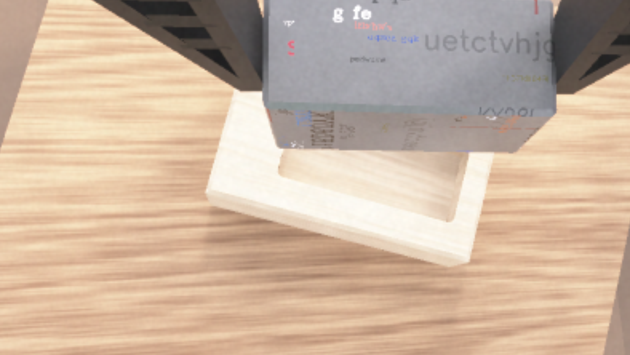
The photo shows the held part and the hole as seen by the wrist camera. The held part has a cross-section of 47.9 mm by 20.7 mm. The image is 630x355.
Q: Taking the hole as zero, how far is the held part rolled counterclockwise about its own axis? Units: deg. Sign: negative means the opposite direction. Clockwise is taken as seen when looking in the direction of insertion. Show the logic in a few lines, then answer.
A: Across its bottom, its midline runs from (280,97) to (512,104)
Matched to the hole, that would run from (284,69) to (509,131)
So it's rolled about 14° counterclockwise
So: 14
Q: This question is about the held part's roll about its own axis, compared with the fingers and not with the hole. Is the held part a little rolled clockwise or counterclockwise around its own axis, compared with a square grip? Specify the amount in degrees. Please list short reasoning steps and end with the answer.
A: Across its bottom, its midline runs from (280,97) to (512,104)
Square in the fingers, that would run from (280,98) to (512,103)
So it's rolled about 0°
So: 0°
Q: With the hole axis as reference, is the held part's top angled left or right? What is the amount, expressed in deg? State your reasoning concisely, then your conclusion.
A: Bottom at (399,101)
20 mm back along its center line: (408,68)
If it were straight, that would be at (418,71)
The difference has a component of 10.1 px left
At about 5.66 px/mm, that's 10.1 / 5.66 = 1.8 mm
Its top leans asin(1.8 / 20) = 5° that way, so its bottom points right
So: 5° left
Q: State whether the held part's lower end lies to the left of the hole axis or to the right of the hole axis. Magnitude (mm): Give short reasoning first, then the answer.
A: Bottom at (399,101), hole at (376,162)
Gap along the axis ≈ 57.0 mm
Pushed straight in, it lands at (362,155)
Its miss has a component of 13.8 px left
Scale that way ≈ 3.74 px/mm
Offset = 13.8 / 3.74 = 3.7 mm
So: 3.7 mm left
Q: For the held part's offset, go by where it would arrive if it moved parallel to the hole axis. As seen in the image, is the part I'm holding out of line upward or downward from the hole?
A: upward
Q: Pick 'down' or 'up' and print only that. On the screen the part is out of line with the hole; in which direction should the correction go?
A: down
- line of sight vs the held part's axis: 17°
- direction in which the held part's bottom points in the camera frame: [-0.18, 0.10, 0.98]
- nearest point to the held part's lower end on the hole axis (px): (417,110)
